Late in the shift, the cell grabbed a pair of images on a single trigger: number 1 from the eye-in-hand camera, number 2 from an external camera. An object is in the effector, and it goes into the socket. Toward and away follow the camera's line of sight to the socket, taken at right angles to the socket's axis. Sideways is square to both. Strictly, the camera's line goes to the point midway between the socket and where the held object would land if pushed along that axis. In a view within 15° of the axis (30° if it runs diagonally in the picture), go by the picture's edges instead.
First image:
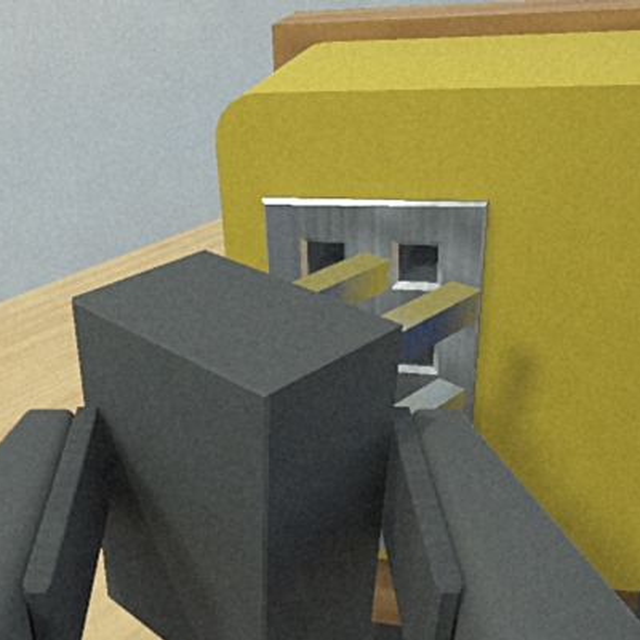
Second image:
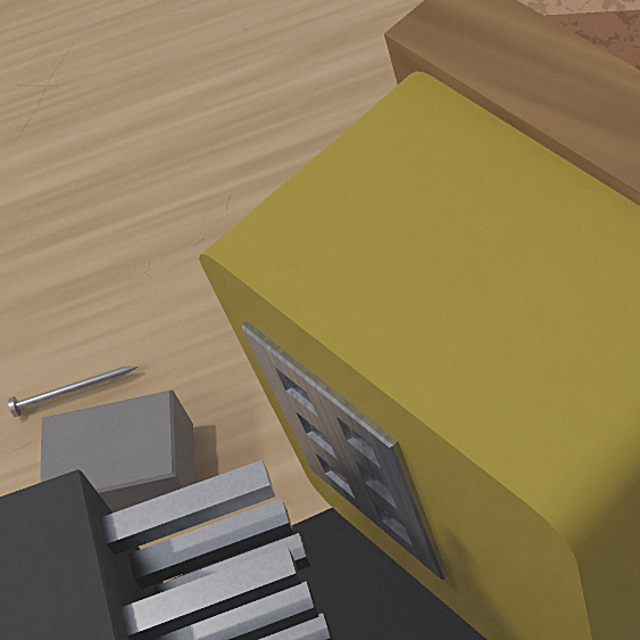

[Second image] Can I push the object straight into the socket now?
No. Tilt the object's back end 25° down in the image and 12° toward the camera, pivoting on its leading end. Turn it 5° counterclockwise, as seen from its back end. Move the object 4.8 mm up in the image and 6.2 mm away from the camera. Then guide it straight in.
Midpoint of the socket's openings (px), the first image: (370, 348)
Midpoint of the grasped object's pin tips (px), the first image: (407, 379)
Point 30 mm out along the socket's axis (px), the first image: (319, 467)
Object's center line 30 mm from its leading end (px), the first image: (226, 484)
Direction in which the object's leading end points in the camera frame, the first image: [0.71, -0.40, 0.58]
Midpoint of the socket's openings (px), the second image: (346, 460)
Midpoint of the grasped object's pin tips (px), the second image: (300, 556)
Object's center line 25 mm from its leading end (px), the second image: (108, 627)
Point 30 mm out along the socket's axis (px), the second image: (178, 624)
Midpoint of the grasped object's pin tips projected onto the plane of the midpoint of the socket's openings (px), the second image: (377, 479)
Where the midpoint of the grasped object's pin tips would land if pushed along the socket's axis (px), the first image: (423, 330)

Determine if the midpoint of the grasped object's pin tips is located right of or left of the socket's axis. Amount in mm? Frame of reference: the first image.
Right, 5.8 mm

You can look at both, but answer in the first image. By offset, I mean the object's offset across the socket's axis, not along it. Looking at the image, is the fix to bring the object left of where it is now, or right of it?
The fix is to bring it left.
